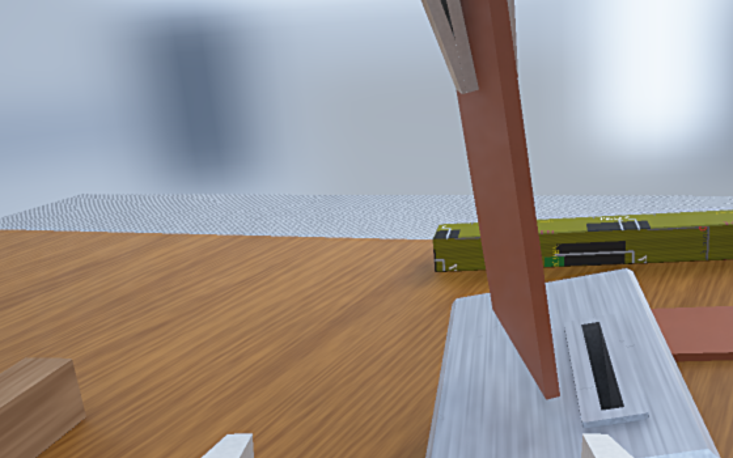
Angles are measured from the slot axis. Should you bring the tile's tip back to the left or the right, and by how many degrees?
The right, 1.6°

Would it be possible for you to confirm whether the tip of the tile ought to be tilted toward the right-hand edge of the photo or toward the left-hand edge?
It ought to be tilted toward the right-hand edge.

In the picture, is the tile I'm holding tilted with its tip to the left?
Yes

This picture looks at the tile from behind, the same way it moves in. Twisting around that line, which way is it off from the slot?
Counterclockwise.

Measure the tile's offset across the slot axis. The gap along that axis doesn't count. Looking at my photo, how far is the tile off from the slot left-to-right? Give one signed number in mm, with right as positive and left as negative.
-17.3 mm

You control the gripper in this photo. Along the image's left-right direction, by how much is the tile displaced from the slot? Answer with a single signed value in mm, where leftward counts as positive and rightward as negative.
+17.3 mm

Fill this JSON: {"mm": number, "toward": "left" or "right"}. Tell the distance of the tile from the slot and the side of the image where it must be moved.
{"mm": 17.3, "toward": "right"}

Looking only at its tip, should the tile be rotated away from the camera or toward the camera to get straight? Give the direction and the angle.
Toward the camera, 5.3°

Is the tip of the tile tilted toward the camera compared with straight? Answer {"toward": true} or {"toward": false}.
{"toward": false}
